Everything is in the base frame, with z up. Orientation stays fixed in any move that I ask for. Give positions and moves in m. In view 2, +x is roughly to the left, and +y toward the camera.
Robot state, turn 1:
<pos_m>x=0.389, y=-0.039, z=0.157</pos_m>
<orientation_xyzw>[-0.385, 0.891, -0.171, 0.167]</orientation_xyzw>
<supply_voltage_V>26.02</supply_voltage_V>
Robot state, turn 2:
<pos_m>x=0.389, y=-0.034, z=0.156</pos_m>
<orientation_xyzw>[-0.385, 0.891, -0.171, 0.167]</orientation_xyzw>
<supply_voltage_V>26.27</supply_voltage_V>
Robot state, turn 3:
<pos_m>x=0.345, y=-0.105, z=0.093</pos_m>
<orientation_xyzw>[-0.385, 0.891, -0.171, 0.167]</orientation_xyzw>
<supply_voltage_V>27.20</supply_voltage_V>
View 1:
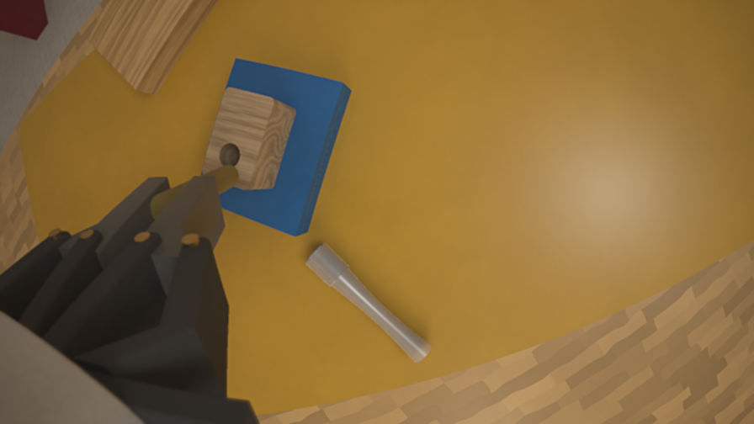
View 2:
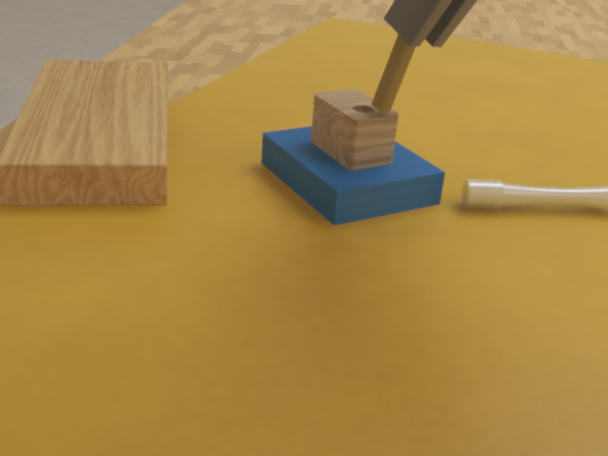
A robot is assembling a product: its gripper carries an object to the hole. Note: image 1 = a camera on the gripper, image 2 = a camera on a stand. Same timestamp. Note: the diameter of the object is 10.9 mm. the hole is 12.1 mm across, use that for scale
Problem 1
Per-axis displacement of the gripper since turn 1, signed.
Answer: x=-0.044, y=-0.066, z=-0.064
